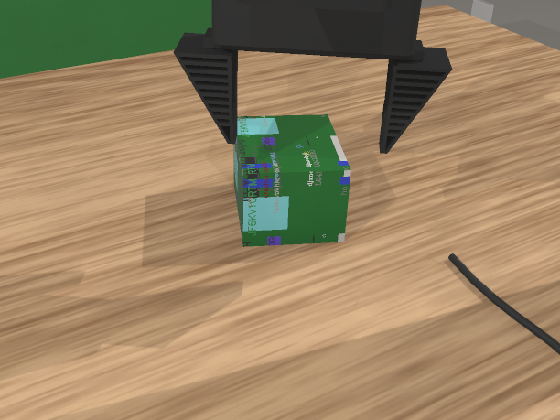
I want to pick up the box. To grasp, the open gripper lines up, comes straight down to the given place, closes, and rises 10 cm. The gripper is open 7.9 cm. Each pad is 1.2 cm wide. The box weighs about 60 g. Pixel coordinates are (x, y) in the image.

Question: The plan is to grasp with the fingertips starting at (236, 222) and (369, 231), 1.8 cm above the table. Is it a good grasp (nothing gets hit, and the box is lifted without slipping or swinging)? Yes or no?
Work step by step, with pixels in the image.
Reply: Way in: clear.
The fingers overlap it by 3.3 cm from their tips.
They meet a corner or a slope.
That's too steep for friction to hold.
Answer: No
